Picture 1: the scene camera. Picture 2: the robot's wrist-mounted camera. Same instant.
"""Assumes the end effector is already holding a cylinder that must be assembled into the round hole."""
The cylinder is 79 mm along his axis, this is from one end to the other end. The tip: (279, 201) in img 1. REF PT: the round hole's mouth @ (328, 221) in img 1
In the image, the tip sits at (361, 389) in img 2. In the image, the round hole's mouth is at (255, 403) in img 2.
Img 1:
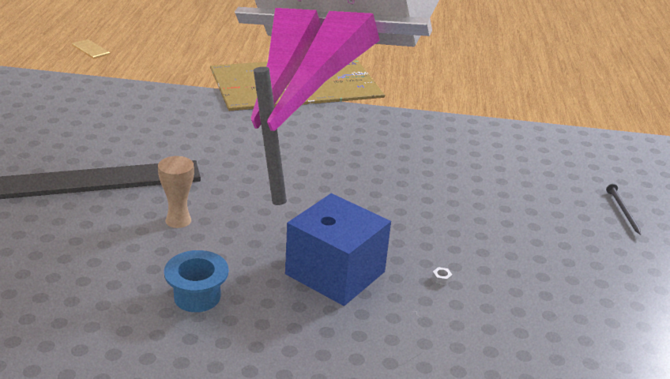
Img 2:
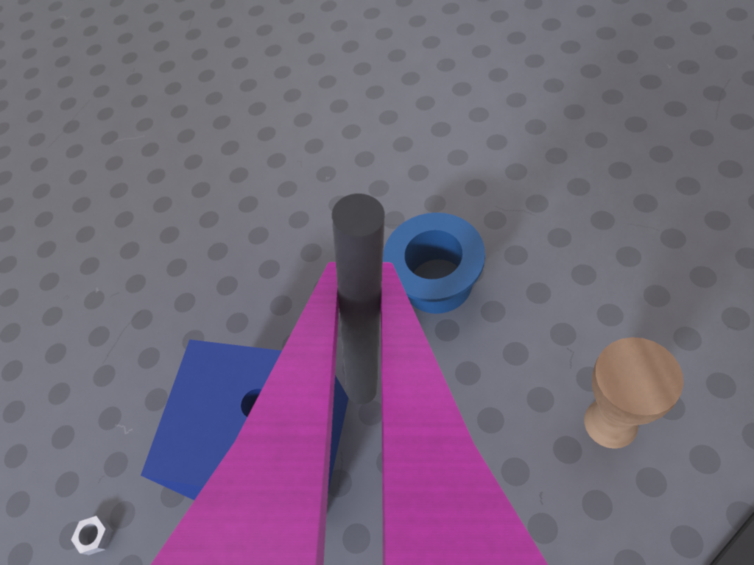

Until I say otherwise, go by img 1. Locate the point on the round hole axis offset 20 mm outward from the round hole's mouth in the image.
(330, 190)

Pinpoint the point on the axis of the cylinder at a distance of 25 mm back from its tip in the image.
(274, 162)

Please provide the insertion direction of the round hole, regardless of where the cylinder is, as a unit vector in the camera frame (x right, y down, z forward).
[-0.06, 0.84, 0.54]

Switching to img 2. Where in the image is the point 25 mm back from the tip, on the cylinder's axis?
(360, 351)

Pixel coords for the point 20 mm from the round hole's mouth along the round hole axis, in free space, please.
(229, 377)

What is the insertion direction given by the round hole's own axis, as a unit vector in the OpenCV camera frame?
[0.15, 0.49, 0.86]

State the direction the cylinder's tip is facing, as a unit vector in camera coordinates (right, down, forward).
[-0.02, 0.50, 0.87]

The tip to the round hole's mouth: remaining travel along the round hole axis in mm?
3 mm

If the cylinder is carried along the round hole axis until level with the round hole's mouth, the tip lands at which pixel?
(363, 393)

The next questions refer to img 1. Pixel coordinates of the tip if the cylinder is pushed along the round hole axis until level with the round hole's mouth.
(279, 206)

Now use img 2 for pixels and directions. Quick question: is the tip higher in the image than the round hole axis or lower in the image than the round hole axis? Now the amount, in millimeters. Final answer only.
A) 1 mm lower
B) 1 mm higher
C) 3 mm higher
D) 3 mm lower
B

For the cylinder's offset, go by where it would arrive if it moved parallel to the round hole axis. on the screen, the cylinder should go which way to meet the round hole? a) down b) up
a

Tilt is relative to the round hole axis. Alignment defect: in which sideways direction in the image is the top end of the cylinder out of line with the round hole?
Right

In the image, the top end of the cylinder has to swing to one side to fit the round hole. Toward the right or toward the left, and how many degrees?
Toward the left, 9.7°
